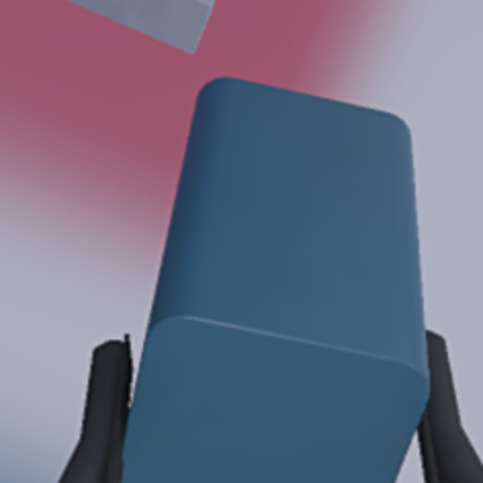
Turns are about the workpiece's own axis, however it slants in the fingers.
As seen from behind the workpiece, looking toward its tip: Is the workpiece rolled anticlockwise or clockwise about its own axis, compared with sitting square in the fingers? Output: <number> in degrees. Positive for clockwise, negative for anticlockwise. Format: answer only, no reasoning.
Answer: 14
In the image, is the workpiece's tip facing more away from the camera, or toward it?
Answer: Away
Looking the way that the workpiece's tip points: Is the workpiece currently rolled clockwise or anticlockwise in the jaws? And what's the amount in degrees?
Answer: Clockwise, 14 degrees
